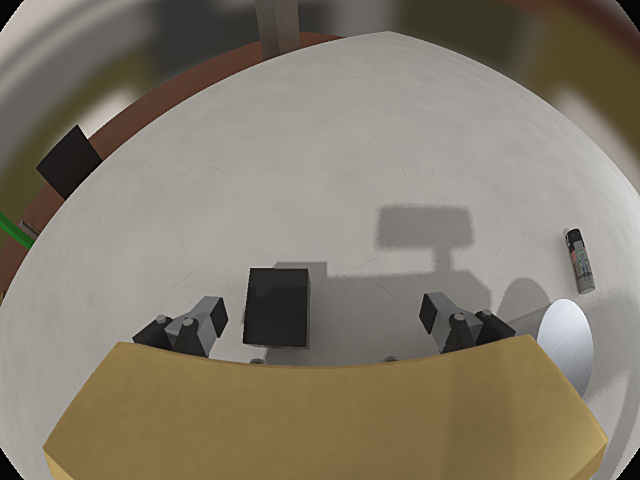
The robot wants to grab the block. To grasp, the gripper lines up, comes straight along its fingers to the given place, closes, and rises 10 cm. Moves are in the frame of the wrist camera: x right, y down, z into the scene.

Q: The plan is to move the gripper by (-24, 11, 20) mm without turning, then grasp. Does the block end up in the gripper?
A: Yes
